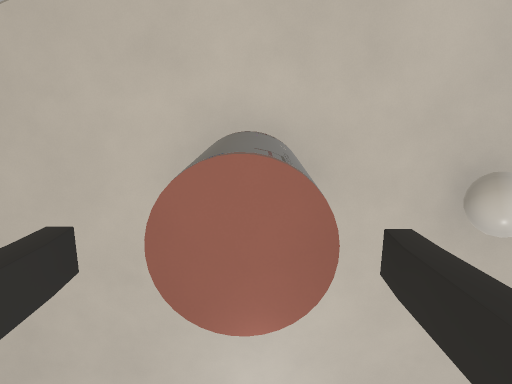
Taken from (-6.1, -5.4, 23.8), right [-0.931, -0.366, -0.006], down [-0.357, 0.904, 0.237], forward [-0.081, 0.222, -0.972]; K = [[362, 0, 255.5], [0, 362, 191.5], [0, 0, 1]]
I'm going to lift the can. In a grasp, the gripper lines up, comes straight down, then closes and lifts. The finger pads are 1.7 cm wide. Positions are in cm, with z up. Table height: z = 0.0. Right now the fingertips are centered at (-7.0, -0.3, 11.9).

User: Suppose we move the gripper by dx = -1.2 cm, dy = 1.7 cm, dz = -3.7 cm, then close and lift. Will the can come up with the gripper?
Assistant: Yes

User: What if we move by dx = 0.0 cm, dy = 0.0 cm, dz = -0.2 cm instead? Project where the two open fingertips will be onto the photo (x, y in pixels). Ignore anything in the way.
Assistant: (79, 247) and (379, 249)

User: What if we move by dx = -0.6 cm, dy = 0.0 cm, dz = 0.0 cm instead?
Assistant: (91, 255) and (396, 257)
